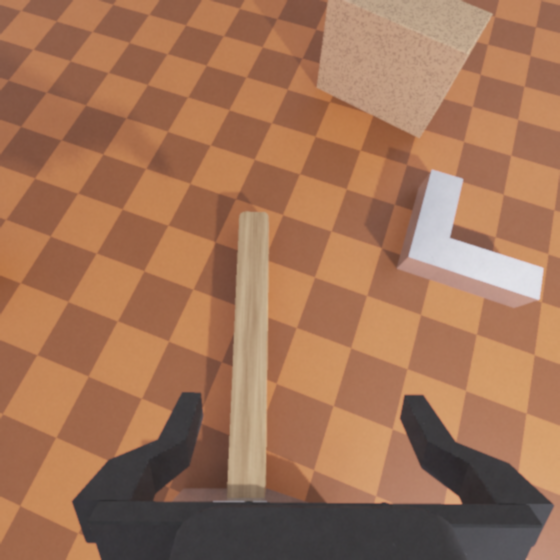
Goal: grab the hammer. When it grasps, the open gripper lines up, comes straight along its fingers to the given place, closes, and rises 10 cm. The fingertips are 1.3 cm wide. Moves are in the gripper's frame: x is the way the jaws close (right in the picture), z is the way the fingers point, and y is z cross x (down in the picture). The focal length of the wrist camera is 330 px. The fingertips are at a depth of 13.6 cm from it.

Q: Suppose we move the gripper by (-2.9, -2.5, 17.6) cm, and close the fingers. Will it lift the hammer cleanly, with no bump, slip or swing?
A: No.

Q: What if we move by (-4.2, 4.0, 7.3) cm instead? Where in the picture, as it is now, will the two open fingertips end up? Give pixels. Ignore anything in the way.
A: (168, 370) and (292, 371)

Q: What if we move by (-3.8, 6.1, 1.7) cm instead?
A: (145, 471) and (301, 473)

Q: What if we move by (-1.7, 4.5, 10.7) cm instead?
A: (215, 347) and (323, 349)

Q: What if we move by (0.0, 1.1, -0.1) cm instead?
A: (204, 427) and (398, 429)

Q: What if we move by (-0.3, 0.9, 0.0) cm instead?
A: (196, 421) and (390, 423)

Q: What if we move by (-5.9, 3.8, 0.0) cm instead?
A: (80, 469) and (260, 471)

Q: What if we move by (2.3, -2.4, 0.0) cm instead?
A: (258, 356) and (472, 358)

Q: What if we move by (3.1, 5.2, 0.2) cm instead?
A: (277, 487) and (448, 488)
